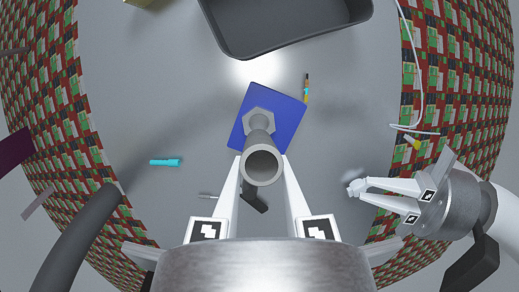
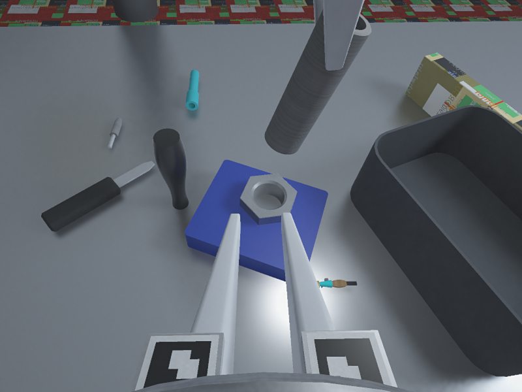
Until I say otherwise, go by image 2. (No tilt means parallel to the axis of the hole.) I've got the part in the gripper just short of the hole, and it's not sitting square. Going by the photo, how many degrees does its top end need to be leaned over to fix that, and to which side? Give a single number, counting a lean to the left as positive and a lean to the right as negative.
14°
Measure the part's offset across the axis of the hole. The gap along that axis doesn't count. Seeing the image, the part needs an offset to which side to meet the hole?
The left
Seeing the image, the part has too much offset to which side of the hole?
The right
